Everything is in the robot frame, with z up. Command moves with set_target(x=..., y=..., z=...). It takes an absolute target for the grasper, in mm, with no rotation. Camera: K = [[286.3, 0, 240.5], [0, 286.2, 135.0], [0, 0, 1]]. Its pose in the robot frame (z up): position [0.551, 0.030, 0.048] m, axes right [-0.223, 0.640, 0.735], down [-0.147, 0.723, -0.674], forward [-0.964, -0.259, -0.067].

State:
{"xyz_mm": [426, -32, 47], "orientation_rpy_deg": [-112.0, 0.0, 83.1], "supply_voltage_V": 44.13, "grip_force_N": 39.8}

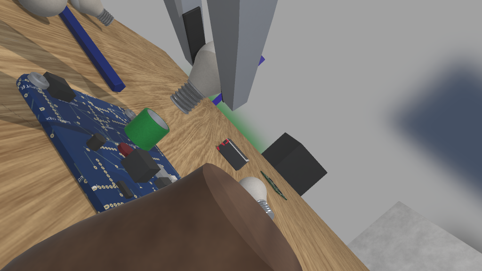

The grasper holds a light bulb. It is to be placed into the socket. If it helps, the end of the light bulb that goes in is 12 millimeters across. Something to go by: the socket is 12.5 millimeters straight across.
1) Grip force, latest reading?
39.8 N
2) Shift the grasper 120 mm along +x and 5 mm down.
set_target(x=546, y=-32, z=42)
